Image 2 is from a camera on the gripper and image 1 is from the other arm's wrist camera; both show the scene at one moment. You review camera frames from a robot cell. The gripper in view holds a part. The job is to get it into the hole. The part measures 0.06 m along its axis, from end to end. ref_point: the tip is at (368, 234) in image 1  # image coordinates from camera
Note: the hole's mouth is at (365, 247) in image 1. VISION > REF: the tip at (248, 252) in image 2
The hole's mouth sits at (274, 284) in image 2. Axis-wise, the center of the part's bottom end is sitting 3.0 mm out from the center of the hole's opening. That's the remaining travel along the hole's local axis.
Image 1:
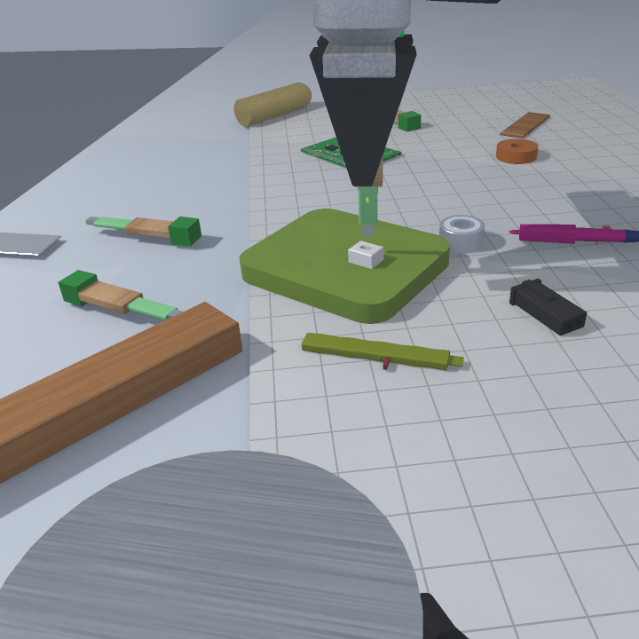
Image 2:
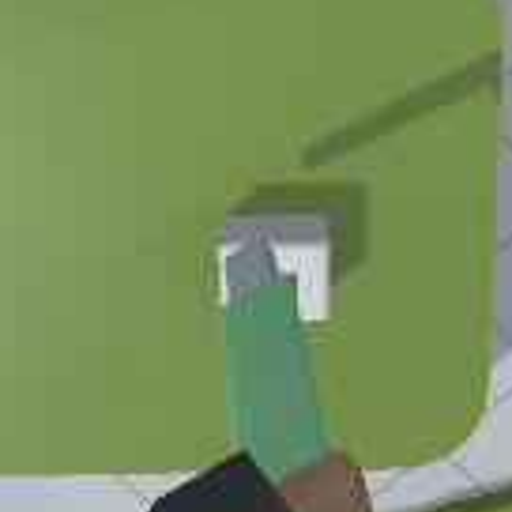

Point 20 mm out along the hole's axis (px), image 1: (364, 201)
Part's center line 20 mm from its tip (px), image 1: (368, 194)
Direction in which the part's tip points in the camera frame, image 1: [0.05, 0.67, 0.74]
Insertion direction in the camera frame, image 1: [0.05, 0.84, 0.54]
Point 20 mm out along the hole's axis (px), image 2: (271, 426)
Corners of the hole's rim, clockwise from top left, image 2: (250, 273), (297, 272), (298, 296), (251, 297)
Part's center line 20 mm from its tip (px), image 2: (278, 432)
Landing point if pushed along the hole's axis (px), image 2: (249, 236)
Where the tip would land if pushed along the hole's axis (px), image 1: (368, 240)
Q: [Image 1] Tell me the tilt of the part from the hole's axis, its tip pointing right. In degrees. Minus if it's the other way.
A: -1
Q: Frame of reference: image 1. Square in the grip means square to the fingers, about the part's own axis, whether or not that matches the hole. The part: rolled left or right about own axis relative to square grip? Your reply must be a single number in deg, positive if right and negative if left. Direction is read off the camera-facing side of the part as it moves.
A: -1
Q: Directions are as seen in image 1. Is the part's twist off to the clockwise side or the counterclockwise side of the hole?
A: counterclockwise
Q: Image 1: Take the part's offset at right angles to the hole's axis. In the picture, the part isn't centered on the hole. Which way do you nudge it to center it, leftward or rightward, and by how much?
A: Leftward, 1.1 mm
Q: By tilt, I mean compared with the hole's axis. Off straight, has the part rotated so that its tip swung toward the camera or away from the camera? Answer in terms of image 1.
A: Away from the camera
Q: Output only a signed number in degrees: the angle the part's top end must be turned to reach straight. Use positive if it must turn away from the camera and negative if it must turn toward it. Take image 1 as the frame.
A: 15
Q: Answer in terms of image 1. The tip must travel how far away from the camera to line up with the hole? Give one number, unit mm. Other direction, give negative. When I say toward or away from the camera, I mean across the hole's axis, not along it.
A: -5.9
